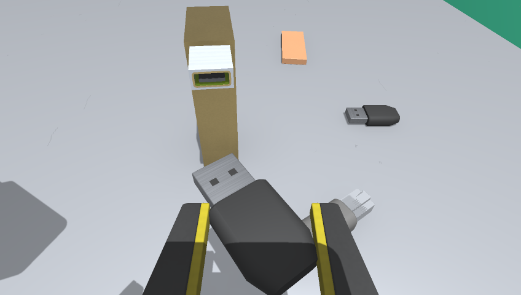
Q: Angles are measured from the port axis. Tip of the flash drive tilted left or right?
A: Left
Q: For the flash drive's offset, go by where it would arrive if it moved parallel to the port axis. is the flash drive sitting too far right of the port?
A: no
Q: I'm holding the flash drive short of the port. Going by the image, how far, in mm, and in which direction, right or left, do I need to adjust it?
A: 1 mm, right
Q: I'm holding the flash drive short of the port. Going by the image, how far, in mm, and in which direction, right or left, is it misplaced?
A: 1 mm, left
